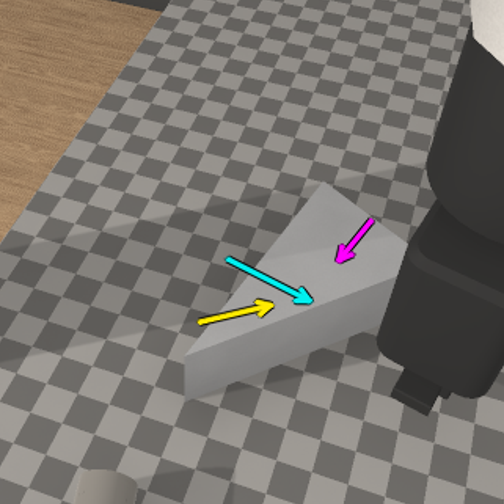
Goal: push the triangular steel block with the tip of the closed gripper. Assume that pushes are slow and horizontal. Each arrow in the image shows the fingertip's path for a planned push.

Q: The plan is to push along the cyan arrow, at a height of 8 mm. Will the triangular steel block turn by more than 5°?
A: No
